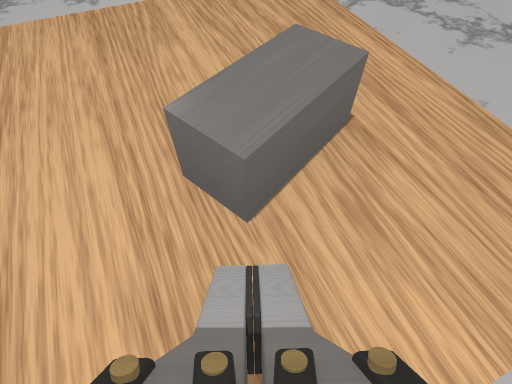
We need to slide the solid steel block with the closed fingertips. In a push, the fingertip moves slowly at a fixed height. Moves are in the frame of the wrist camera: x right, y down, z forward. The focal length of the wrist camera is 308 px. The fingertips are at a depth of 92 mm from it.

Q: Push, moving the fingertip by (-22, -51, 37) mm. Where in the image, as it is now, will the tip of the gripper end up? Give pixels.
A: (201, 140)

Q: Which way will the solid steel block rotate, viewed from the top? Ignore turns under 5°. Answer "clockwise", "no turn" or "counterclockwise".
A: clockwise
